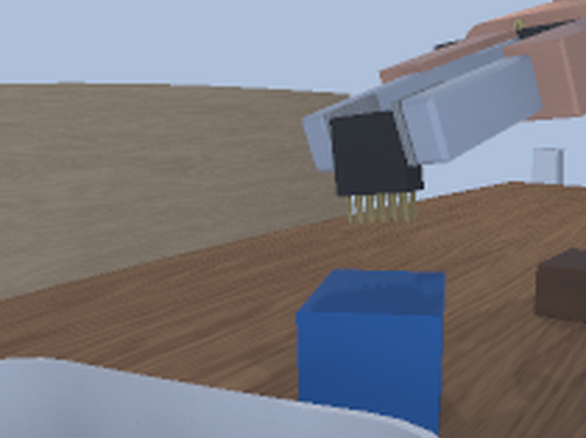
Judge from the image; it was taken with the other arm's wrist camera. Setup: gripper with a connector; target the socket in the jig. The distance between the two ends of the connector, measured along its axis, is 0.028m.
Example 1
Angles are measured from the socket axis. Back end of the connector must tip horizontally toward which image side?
Right
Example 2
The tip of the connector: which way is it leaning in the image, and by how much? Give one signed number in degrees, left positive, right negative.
-6°
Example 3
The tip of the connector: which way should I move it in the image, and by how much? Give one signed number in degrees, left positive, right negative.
6°
